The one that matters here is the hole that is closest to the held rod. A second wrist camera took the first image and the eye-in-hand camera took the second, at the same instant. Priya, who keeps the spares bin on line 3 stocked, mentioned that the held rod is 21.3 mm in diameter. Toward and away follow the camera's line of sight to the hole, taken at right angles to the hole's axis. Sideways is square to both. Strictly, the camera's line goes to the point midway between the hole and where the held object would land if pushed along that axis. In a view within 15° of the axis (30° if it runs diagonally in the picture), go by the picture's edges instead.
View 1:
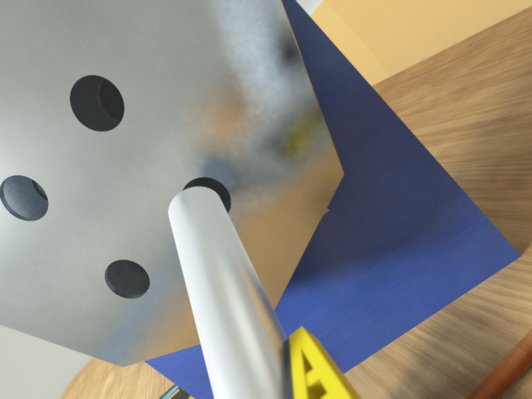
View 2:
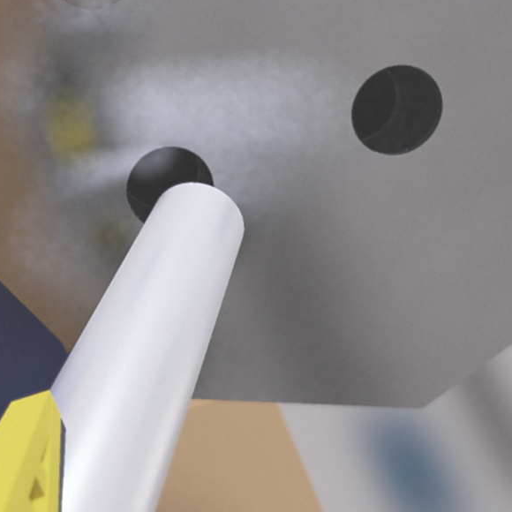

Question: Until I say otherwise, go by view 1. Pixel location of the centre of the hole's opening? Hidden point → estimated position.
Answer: (205, 201)
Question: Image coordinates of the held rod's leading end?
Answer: (196, 209)
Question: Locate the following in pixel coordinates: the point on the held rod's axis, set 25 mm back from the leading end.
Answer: (210, 249)
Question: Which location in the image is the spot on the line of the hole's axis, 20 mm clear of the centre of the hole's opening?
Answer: (195, 219)
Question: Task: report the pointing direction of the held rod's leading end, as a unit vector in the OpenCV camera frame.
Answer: [-0.35, -0.53, 0.78]
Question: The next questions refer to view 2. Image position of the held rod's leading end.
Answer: (197, 223)
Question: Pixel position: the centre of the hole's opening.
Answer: (170, 189)
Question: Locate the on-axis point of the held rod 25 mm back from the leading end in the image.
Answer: (169, 287)
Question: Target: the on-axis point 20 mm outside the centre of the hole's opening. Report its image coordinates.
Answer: (180, 209)
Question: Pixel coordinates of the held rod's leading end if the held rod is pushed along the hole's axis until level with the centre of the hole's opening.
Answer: (184, 200)
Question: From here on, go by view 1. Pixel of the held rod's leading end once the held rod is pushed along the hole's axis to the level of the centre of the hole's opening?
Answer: (207, 191)
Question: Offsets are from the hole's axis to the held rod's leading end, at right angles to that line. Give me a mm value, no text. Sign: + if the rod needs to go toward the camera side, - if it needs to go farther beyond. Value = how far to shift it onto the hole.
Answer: -5
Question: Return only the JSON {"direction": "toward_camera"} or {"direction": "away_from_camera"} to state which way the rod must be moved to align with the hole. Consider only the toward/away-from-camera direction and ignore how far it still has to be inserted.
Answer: {"direction": "away_from_camera"}
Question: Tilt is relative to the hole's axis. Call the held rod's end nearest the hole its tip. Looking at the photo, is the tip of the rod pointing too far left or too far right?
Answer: It's pointing too far left.
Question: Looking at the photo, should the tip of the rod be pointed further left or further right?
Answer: It should be pointed further right.
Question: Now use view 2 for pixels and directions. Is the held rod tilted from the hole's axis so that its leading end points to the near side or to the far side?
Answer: near side
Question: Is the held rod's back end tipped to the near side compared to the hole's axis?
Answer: no
